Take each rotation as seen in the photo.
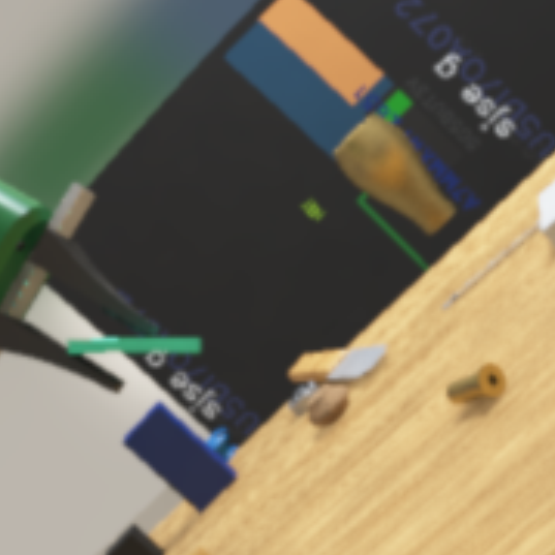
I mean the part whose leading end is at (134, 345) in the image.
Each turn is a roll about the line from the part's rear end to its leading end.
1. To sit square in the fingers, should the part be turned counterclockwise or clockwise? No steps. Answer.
Clockwise
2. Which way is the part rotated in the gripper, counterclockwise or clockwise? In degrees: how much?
32.0 deg counterclockwise
